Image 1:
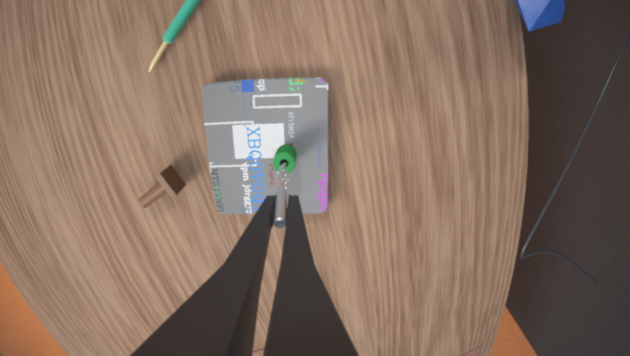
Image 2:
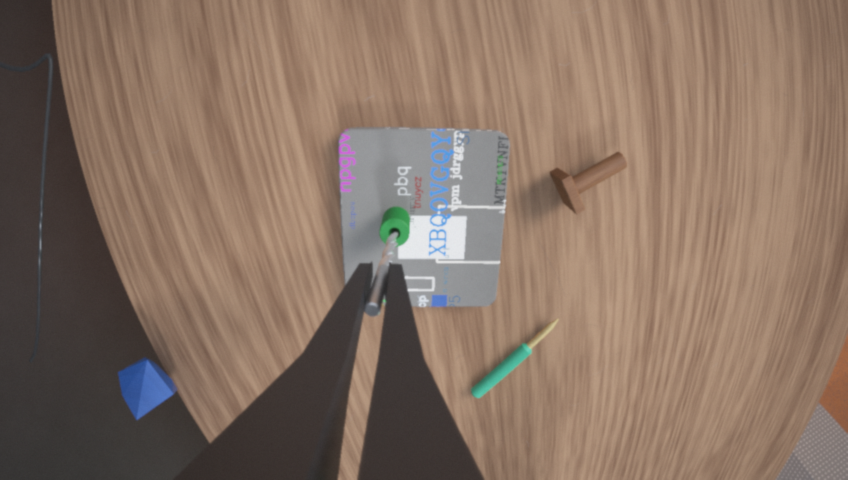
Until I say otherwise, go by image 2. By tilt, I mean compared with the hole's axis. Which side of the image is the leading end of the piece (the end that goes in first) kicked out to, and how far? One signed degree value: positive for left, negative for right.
-3°
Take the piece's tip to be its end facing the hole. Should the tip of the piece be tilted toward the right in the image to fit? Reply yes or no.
no
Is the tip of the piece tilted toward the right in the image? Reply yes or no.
yes
